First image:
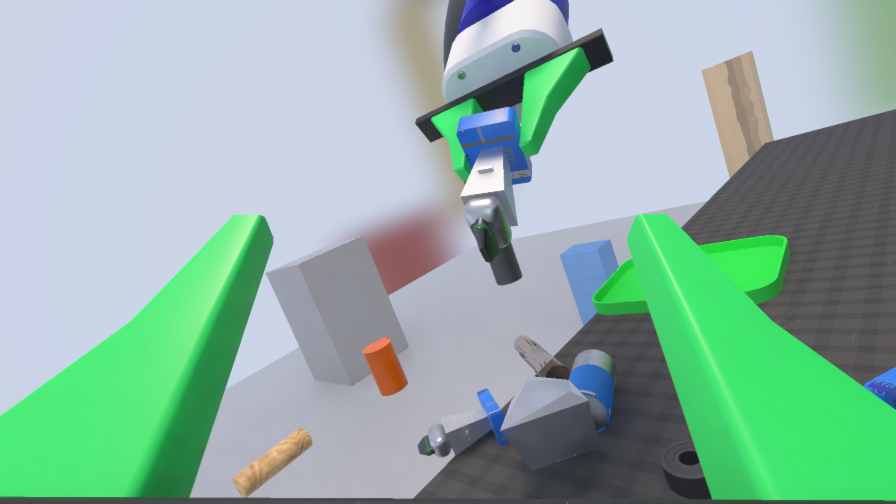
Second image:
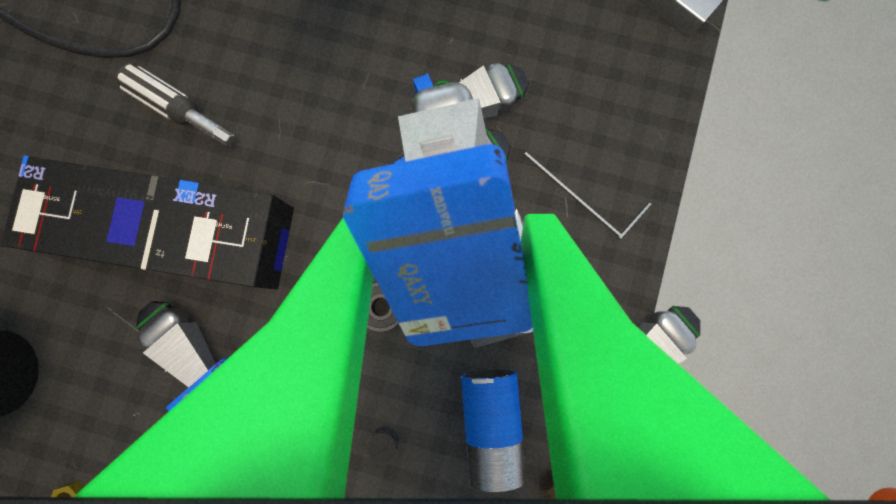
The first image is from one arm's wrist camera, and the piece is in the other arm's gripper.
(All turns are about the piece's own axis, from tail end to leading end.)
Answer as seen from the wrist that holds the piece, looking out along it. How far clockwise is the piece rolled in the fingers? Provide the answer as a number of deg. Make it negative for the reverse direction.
-14
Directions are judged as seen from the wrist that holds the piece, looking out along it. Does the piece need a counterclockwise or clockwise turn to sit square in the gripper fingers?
clockwise
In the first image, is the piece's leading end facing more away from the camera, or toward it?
toward
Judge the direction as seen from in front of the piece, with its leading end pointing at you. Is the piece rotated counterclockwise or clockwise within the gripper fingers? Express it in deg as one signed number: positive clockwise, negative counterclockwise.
14
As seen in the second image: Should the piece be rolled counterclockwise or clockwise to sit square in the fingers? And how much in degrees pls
14° clockwise
